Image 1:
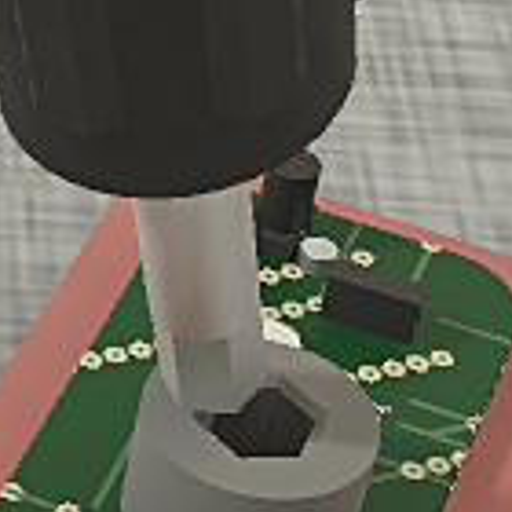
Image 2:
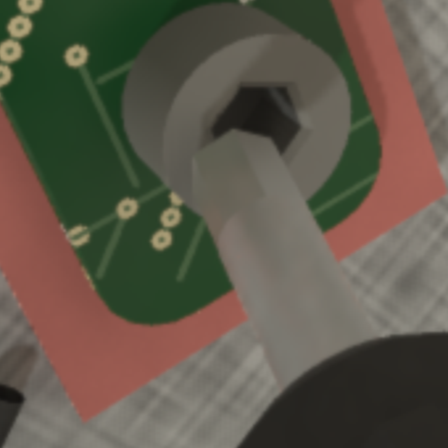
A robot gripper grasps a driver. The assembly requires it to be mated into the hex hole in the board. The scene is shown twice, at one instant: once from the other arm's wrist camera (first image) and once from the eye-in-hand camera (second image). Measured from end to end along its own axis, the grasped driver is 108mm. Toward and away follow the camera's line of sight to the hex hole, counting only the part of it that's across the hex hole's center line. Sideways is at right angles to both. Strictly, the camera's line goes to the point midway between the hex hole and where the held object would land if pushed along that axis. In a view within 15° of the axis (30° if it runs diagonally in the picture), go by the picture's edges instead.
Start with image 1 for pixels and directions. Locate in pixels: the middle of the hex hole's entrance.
[260, 415]

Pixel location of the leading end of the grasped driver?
[214, 379]

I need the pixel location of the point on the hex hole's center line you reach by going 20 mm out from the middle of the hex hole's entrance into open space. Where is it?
[310, 217]

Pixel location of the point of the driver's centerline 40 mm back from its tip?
[167, 14]

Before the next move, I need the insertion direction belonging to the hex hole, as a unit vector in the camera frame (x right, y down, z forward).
[-0.03, 0.72, 0.70]

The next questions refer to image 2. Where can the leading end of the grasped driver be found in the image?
[230, 161]

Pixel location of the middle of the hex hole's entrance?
[260, 130]

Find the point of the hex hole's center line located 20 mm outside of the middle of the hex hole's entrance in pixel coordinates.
[359, 211]

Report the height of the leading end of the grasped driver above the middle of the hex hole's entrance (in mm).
2.1 mm

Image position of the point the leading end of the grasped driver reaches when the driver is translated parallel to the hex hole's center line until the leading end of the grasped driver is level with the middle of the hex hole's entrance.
[221, 153]

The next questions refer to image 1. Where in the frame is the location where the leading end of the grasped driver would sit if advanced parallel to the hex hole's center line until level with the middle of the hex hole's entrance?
[210, 398]

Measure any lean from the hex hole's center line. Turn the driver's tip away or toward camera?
toward

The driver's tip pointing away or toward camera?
away

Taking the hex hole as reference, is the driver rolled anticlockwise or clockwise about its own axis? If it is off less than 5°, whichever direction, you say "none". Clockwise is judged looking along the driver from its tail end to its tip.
clockwise

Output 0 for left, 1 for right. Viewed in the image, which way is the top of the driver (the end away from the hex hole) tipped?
0

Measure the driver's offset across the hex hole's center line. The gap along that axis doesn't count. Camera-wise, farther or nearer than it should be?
Farther

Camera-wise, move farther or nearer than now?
Nearer

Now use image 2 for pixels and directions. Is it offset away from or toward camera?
Toward

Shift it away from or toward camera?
Away
